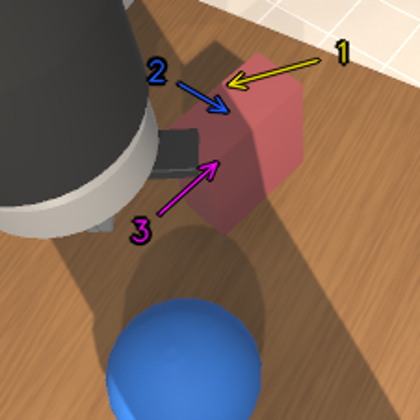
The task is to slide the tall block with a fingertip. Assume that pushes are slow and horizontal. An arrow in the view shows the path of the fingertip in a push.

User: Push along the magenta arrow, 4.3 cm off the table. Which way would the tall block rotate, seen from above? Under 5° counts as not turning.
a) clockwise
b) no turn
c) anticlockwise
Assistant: b
